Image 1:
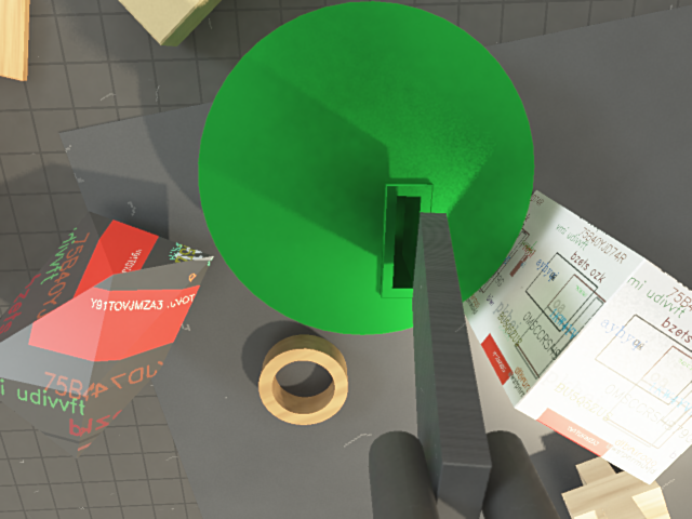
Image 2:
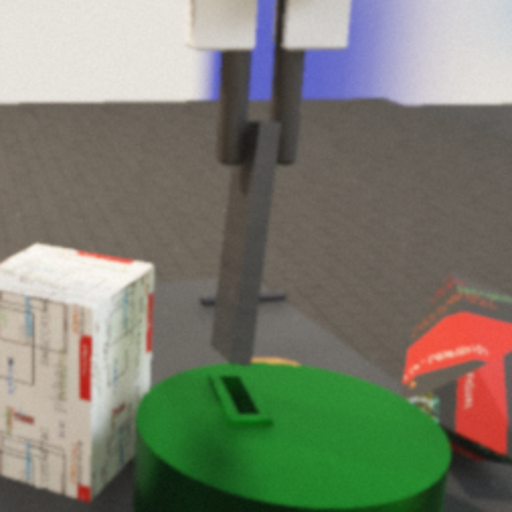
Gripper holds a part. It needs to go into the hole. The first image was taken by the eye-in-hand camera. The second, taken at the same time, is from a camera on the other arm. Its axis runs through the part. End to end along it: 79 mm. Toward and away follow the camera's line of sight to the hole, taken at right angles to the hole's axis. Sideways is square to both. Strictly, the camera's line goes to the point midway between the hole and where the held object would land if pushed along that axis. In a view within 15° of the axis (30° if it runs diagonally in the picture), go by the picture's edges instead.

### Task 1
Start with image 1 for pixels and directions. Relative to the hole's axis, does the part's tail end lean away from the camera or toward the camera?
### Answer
away
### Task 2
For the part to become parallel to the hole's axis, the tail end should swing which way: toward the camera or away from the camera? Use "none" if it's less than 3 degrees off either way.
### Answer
toward
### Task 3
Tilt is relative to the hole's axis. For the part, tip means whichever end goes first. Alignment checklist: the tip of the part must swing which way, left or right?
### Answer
left
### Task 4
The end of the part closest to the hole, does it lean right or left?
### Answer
It leans right.
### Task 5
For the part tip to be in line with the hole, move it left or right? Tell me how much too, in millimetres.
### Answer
left, 3.9 mm
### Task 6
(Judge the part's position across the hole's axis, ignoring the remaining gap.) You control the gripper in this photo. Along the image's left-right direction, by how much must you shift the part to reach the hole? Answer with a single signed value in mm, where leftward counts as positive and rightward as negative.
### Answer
+3.9 mm
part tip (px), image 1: [428, 259]
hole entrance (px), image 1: [406, 243]
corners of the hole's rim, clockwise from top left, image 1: [396, 195], [421, 196], [415, 288], [392, 288]
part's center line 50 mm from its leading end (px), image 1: [440, 389]
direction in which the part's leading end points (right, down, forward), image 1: [0.08, -0.52, 0.85]
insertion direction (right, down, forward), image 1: [-0.03, -0.35, 0.94]
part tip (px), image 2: [229, 355]
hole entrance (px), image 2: [238, 394]
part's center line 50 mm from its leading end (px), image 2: [247, 209]
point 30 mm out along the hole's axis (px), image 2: [244, 313]
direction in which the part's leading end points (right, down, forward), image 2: [-0.10, 0.99, 0.10]
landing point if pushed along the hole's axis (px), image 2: [227, 394]
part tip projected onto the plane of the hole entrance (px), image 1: [419, 242]
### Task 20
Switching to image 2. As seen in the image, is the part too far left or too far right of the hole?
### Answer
Too far left
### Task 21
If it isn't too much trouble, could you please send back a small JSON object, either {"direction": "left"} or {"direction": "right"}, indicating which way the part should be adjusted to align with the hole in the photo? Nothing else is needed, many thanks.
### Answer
{"direction": "right"}
